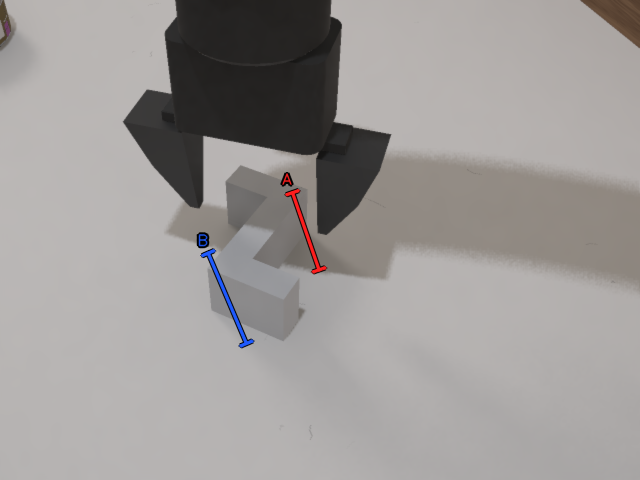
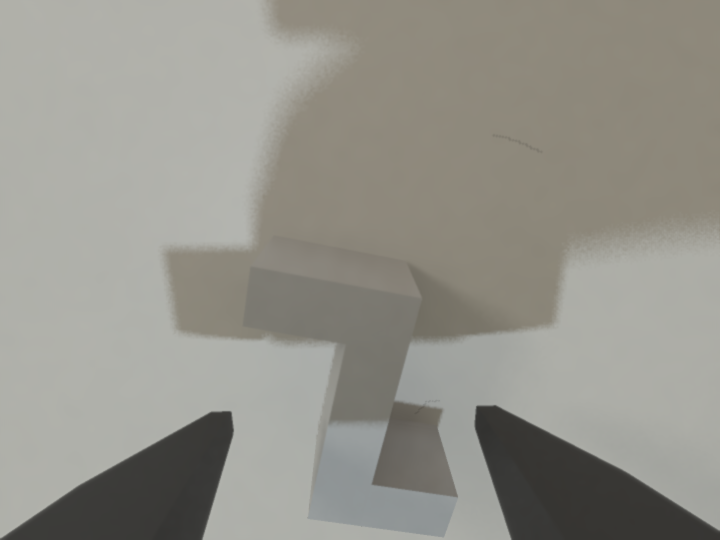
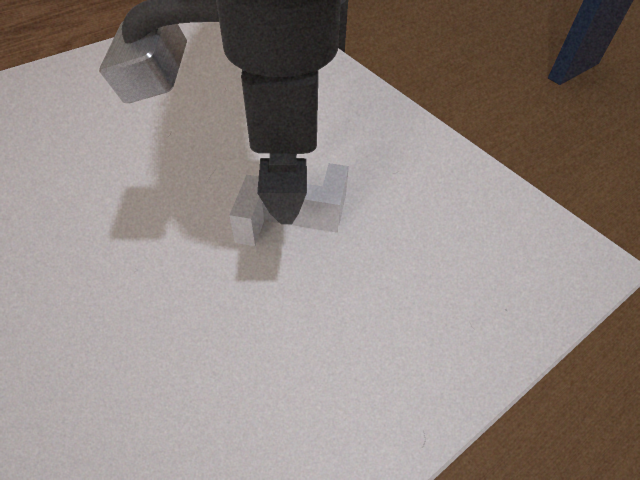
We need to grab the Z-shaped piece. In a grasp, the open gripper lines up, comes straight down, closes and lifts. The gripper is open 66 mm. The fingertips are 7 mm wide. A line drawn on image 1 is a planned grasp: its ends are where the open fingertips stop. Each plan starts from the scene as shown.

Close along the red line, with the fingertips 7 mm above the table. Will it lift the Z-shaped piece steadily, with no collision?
No.

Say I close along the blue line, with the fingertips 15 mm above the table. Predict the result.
It slips out as the fingers close.
